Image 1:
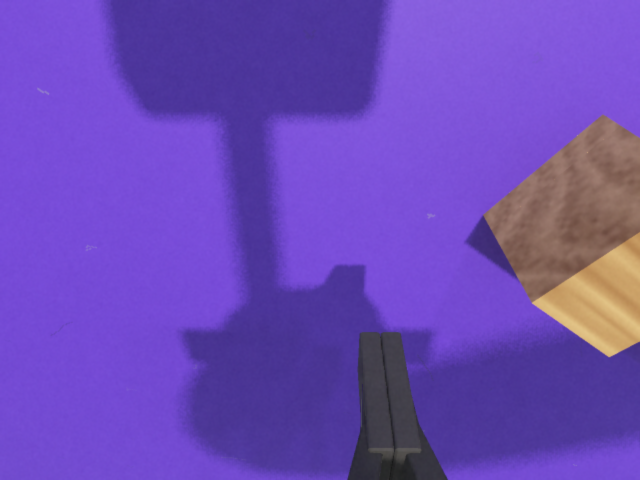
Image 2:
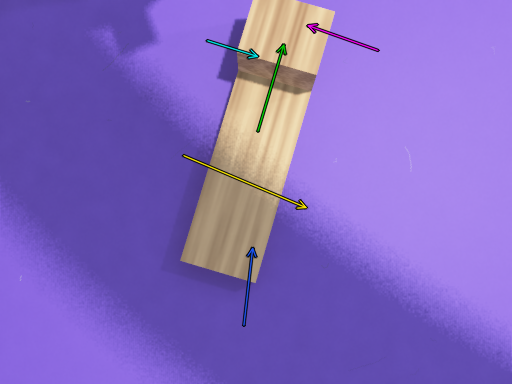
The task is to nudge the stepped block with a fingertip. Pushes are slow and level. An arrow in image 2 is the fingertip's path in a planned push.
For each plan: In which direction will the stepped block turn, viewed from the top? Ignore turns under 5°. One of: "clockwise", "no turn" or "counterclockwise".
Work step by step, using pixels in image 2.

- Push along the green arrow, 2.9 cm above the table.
Center of mass: (269, 98)
Path: (257, 131) to (283, 45)
The line of the push goes through the center of mass.
That leaves almost no lever to turn it.
Answer: no turn
